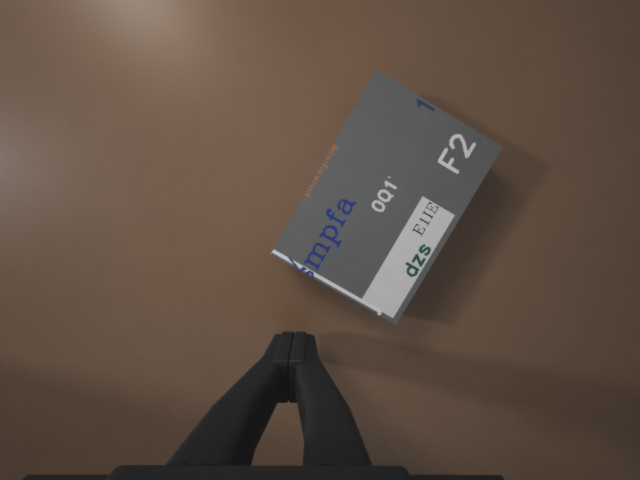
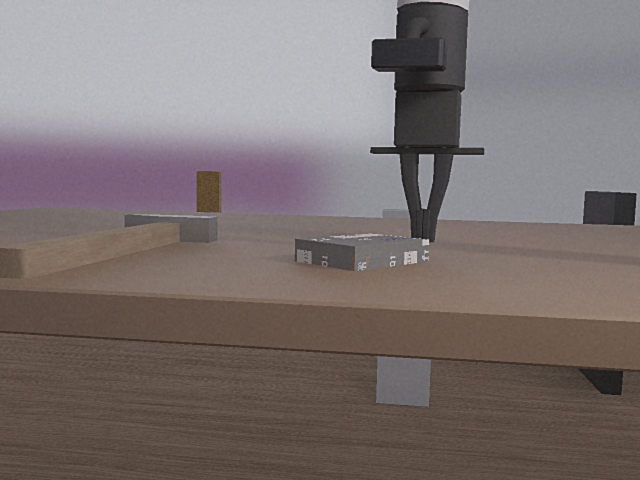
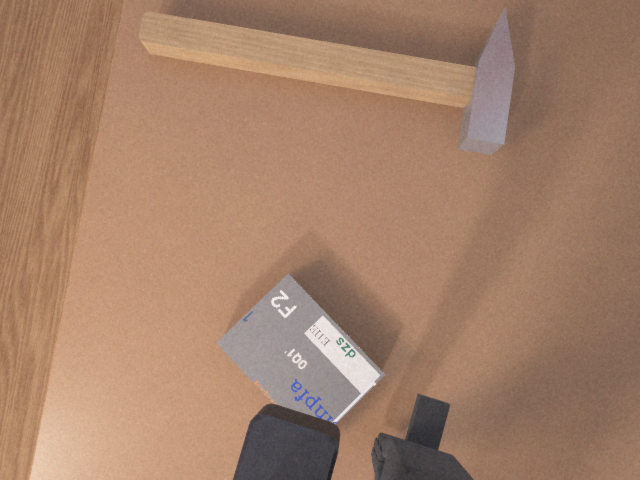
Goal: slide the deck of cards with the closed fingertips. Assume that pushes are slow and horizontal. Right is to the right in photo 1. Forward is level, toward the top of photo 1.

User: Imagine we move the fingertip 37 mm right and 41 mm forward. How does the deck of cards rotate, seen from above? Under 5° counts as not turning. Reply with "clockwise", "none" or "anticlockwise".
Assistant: anticlockwise

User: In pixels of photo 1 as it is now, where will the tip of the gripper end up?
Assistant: [367, 267]
